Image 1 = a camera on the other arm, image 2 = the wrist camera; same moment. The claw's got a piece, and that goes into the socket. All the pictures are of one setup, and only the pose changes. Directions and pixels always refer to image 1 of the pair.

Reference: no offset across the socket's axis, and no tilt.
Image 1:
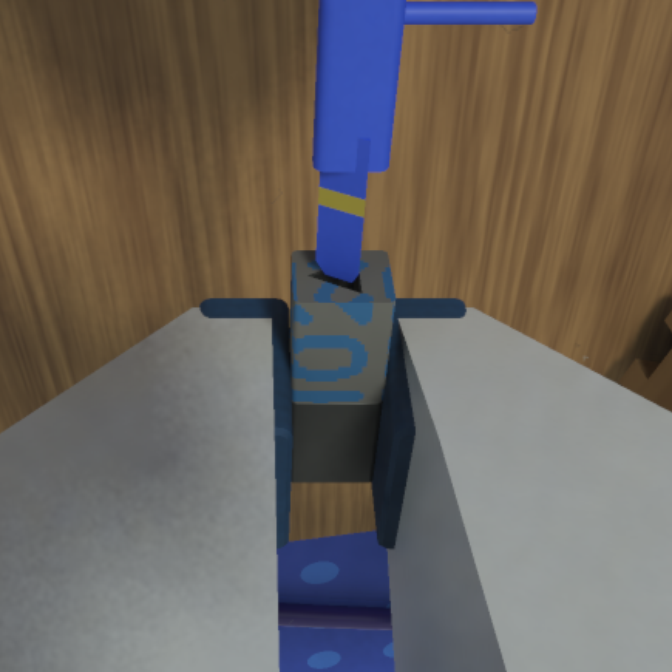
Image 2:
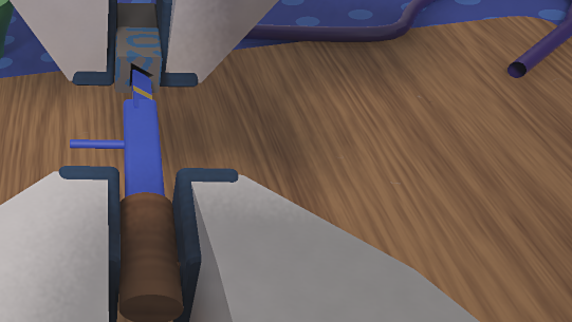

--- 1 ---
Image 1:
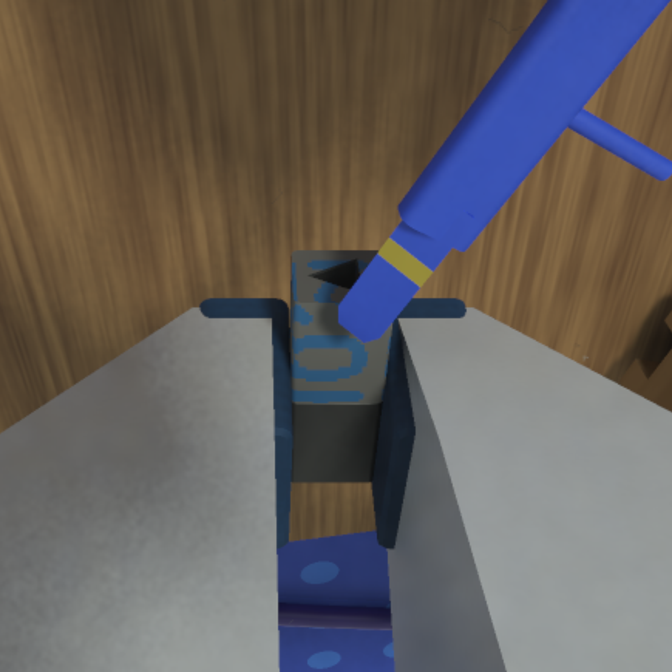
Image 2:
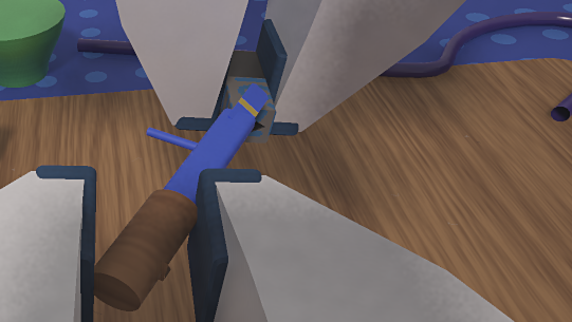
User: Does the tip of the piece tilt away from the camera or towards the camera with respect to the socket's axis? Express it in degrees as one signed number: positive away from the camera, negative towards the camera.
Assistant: -5
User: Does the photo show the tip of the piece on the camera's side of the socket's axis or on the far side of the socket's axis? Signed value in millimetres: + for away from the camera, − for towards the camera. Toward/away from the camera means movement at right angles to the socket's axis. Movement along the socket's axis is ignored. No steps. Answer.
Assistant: -8.6
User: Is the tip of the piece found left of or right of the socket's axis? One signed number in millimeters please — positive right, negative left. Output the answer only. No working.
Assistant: 1.4
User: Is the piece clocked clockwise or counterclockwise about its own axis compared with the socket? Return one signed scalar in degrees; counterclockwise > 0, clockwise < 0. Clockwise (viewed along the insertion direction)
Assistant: 3
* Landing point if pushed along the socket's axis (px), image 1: (353, 334)
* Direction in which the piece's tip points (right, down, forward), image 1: [-0.48, 0.64, 0.60]

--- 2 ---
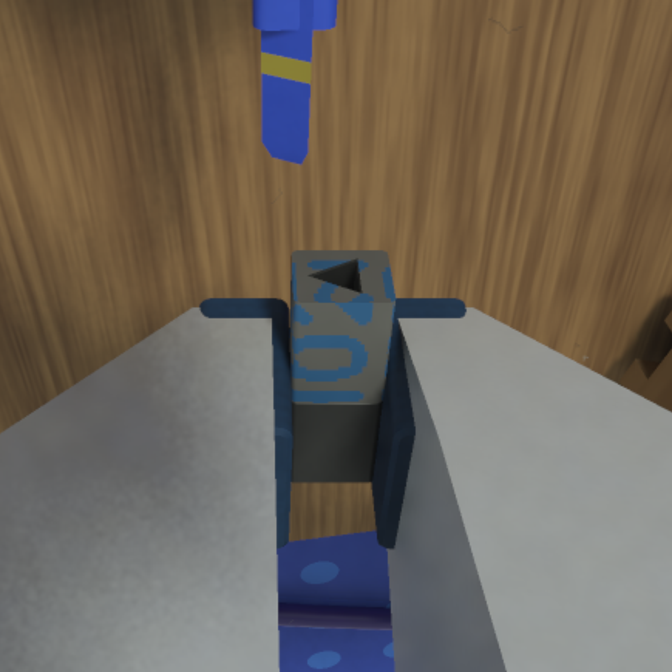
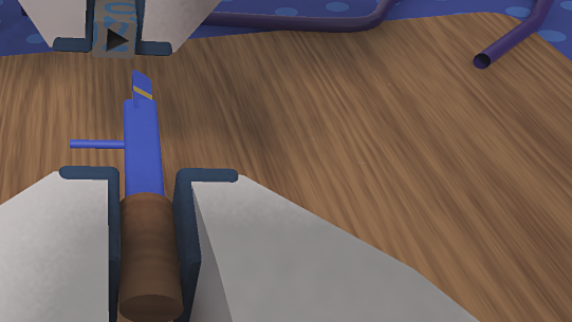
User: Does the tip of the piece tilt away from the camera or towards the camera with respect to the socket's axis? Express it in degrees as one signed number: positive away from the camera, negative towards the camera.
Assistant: 0
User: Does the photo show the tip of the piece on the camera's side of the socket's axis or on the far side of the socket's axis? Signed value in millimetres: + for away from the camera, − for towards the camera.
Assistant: 1.3
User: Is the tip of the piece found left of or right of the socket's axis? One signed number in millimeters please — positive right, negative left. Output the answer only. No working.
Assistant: -5.0
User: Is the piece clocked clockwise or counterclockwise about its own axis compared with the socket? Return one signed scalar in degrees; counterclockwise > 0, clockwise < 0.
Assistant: 2
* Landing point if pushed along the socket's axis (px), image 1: (288, 265)
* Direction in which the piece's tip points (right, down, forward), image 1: [0.00, 0.72, 0.69]

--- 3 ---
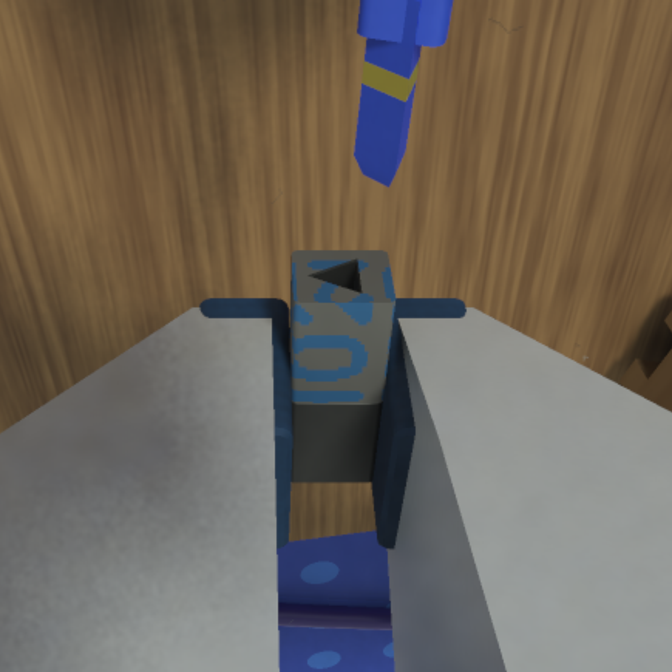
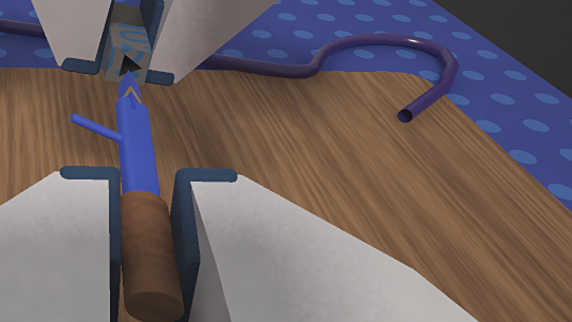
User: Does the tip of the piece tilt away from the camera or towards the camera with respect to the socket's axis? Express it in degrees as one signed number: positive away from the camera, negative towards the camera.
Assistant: -2
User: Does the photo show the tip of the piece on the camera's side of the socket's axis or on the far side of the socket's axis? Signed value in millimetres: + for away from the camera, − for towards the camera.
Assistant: -3.5
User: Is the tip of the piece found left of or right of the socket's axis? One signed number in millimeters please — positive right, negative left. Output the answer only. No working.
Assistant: 2.7
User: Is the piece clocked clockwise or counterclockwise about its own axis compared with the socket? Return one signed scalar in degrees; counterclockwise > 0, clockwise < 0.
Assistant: -17
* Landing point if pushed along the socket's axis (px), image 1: (369, 299)
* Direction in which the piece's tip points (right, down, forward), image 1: [-0.03, 0.74, 0.67]

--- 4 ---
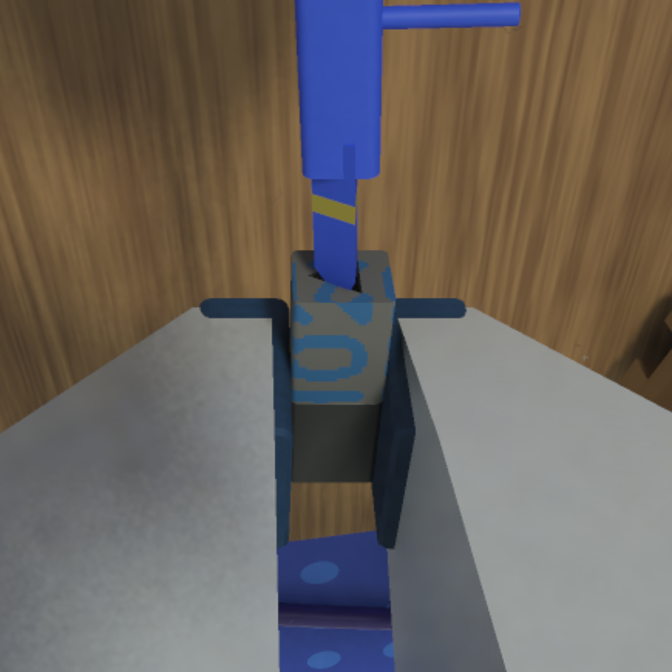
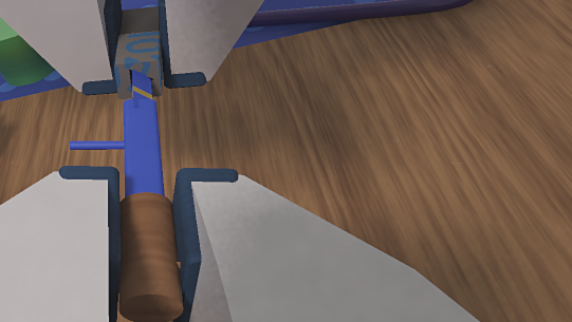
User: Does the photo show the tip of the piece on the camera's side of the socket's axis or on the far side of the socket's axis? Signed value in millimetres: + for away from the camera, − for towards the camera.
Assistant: -1.3
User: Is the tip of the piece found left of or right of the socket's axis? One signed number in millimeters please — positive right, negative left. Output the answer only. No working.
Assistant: 0.1
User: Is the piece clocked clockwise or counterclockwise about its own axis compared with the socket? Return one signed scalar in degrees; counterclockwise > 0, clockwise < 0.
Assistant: -7
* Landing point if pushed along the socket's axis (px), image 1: (342, 283)
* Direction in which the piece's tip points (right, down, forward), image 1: [0.07, 0.72, 0.69]

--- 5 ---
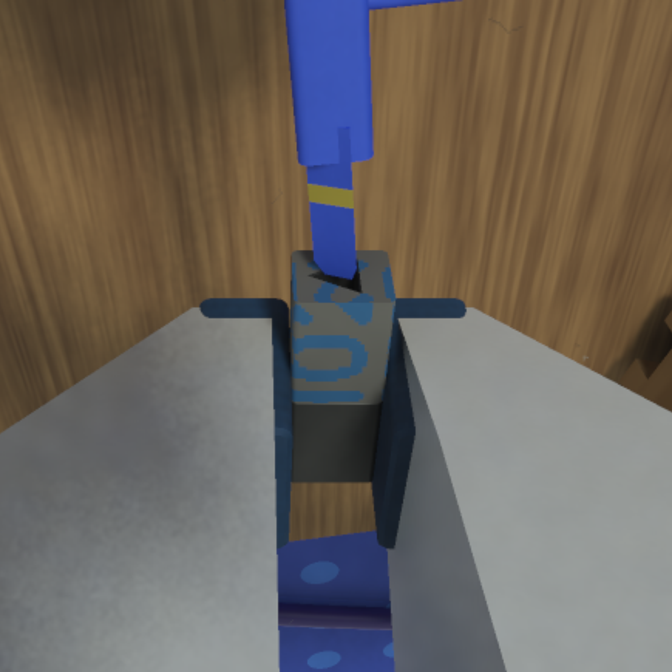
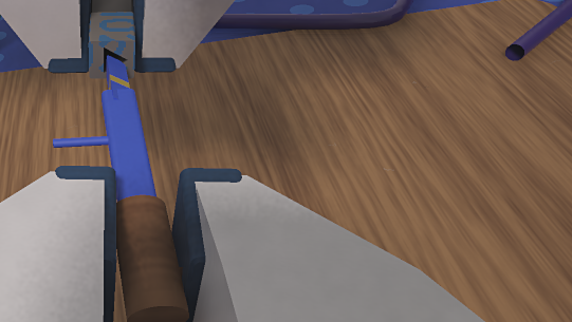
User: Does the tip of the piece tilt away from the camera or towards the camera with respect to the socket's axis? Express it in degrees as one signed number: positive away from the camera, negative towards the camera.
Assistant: -5
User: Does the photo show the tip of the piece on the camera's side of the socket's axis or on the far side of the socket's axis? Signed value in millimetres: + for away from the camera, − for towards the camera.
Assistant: 0.0
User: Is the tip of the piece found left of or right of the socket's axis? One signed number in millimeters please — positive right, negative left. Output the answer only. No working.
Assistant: 0.0
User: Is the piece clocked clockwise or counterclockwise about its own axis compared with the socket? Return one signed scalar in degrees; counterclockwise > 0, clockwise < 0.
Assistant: -1
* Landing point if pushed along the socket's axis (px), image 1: (342, 275)
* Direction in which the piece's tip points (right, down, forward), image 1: [0.11, 0.78, 0.62]
